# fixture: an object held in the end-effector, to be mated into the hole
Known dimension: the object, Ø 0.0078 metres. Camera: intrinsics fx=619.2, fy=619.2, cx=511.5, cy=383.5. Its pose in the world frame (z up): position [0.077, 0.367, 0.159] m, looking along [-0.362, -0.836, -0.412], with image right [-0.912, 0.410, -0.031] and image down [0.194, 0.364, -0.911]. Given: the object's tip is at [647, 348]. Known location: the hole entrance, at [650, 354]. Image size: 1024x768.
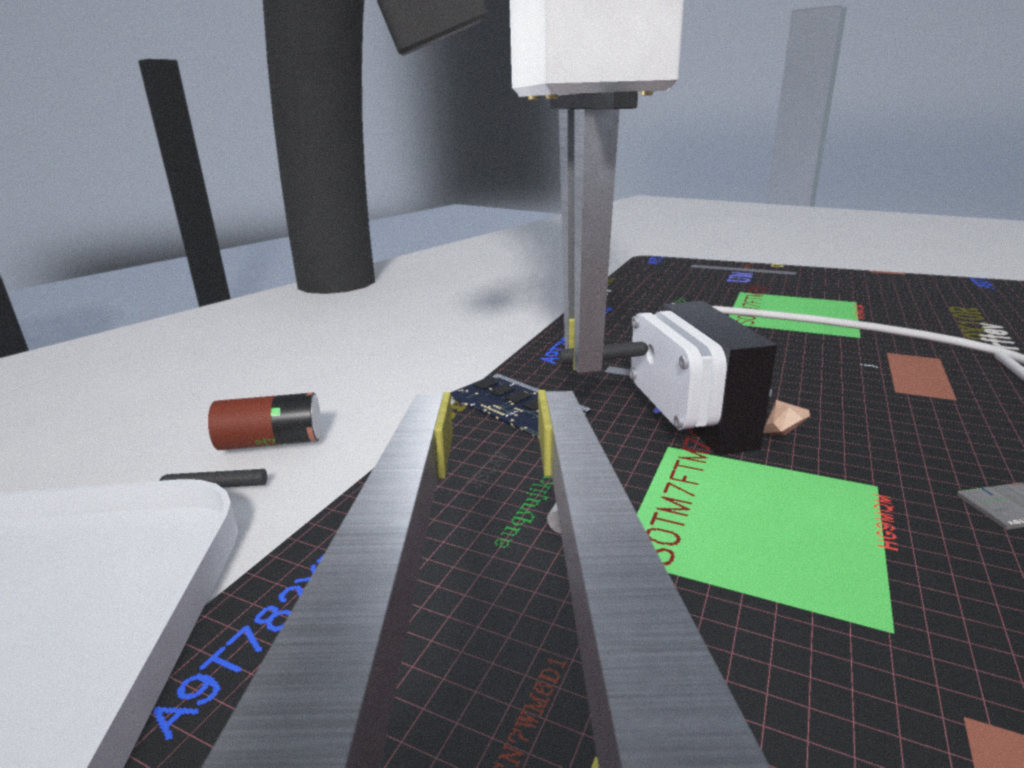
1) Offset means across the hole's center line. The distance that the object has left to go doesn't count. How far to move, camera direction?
2.7 mm toward the camera.
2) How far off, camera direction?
2.7 mm too far from the camera.
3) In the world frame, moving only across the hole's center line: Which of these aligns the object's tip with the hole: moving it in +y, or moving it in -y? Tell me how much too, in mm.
+y, 3.7 mm
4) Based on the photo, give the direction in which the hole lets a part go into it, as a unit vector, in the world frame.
[-0.97, 0.23, 0.00]
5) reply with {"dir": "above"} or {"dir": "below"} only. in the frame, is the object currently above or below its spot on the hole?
{"dir": "above"}
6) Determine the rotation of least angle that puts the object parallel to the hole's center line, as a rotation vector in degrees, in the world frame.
[0, 0, 0]
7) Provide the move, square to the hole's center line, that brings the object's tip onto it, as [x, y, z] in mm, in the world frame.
[0.9, 3.7, -2.0]
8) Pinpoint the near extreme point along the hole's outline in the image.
[653, 353]
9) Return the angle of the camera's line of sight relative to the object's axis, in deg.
68 deg
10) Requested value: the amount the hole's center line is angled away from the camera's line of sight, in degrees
68 deg
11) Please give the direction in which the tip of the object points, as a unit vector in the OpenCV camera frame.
[0.98, -0.11, 0.16]
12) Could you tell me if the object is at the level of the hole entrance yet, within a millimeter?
Yes
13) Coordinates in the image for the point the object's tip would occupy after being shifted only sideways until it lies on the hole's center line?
[650, 354]
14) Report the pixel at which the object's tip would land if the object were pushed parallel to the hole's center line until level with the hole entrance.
[647, 348]
